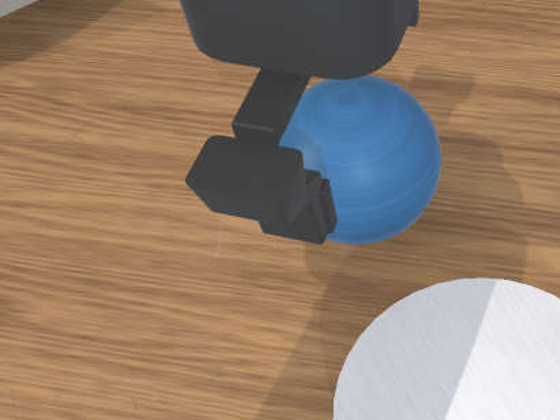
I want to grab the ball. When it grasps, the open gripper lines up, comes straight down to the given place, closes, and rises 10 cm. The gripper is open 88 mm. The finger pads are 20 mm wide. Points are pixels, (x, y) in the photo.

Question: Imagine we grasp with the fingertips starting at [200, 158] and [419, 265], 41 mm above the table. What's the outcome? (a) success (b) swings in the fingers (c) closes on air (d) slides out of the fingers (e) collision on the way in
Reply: d
